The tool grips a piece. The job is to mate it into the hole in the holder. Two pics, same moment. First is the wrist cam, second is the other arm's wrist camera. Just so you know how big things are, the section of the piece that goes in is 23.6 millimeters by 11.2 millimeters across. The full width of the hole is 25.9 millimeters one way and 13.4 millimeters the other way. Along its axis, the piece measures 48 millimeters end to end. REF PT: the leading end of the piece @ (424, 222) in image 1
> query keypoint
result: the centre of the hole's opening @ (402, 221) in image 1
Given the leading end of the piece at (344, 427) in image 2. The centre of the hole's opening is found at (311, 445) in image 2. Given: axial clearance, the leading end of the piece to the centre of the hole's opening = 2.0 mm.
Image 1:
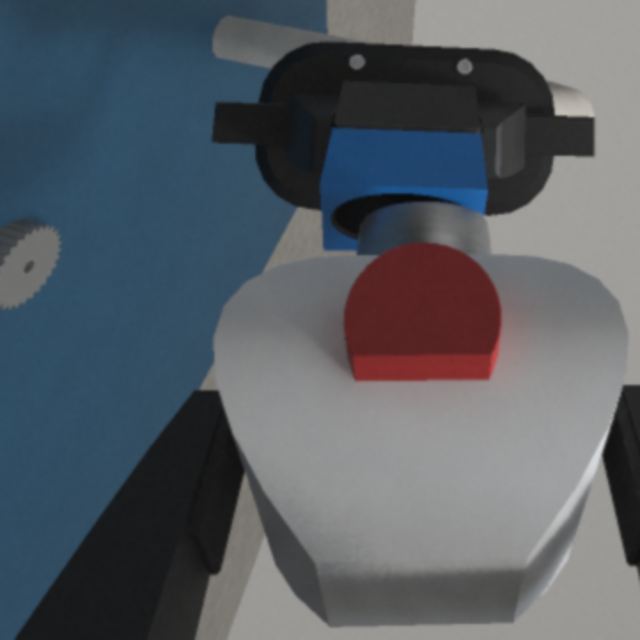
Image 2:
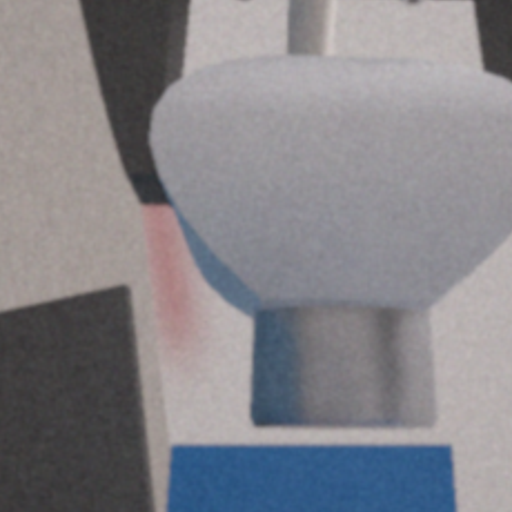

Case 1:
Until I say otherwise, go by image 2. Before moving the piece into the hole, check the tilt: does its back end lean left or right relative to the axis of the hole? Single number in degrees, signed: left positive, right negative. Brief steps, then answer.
Tip at (344, 427)
30 mm back along its center line: (340, 199)
If it were straight, that would be at (340, 199)
The difference has a component of 0.0 px left
At about 7.01 px/mm, that's 0.0 / 7.01 = 0.0 mm
Its back end leans asin(0.0 / 30) = 0° that way
=> 0
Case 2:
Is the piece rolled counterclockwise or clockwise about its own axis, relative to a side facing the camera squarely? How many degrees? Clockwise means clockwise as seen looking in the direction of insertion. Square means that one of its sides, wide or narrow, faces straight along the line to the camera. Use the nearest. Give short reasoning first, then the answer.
Across its tip, its midline runs from (255, 427) to (431, 428)
Square to the camera, that would run from (256, 428) to (433, 427)
So it's rolled about 6° counterclockwise
=> Counterclockwise, 6 deg
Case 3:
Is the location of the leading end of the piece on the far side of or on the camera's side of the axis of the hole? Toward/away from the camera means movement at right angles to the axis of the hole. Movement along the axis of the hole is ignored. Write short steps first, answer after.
Image 2: tip at (344, 427), hole at (311, 445)
Image 1: tip at (424, 222), hole at (402, 221)
Let g be the gap along the axis, d the offset away from image 2's camera, and s the offset to the right in image 2
s ≈ 4.0 mm
In image 2 it looks 1.9 mm out along the axis: 1.0 g - 0.02 d = 1.9
In image 1 it looks 0.1 mm out along the axis: 0.77 g - 0.64 d + 0.01 s = 0.1
Solving: g = 1.9 mm, d = 2.2 mm
=> Far side
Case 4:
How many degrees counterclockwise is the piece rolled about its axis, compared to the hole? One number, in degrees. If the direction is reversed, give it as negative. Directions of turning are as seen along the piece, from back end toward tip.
3
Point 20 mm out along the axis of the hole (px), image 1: (397, 326)
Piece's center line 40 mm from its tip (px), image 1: (422, 498)
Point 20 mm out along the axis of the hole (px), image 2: (311, 279)
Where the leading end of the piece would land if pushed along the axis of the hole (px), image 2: (344, 445)
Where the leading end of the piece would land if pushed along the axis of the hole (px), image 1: (424, 213)
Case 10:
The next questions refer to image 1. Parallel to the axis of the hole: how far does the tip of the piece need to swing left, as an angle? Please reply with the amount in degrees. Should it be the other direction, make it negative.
0
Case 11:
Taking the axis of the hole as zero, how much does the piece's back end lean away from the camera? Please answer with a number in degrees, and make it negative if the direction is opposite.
0
